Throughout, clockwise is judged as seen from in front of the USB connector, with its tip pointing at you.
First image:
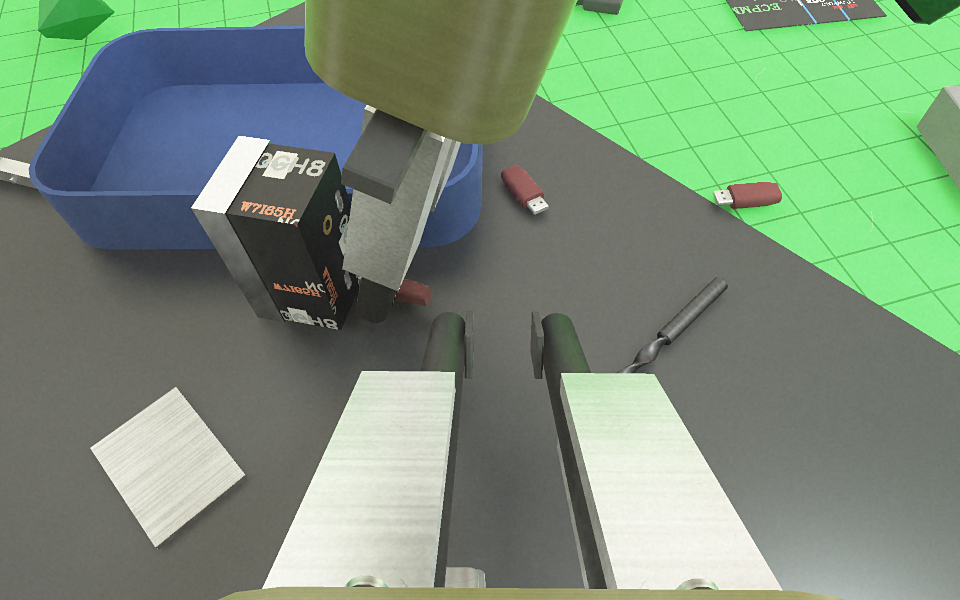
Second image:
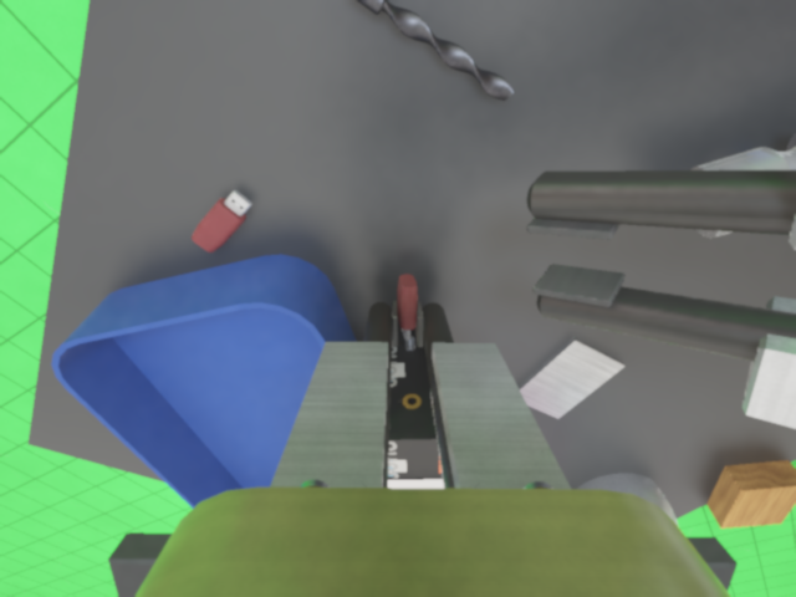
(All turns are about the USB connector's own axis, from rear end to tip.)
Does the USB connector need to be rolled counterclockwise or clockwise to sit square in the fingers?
Counterclockwise
